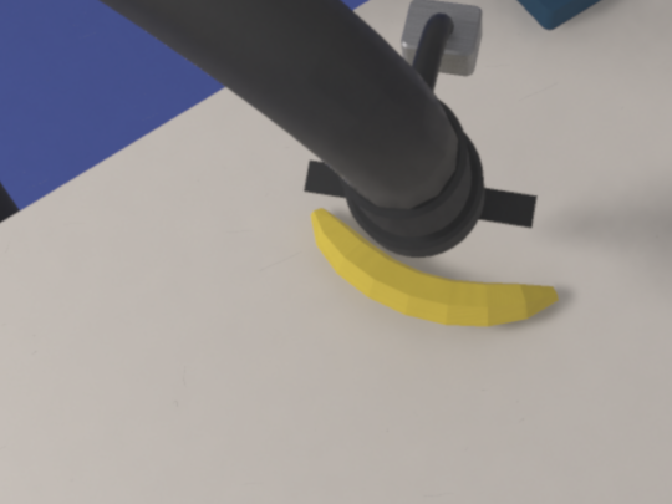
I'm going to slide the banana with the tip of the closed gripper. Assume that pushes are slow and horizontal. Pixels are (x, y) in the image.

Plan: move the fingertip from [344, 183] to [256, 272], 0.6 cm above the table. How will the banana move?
It slides, and turns counterclockwise by about 20° (seen from above).
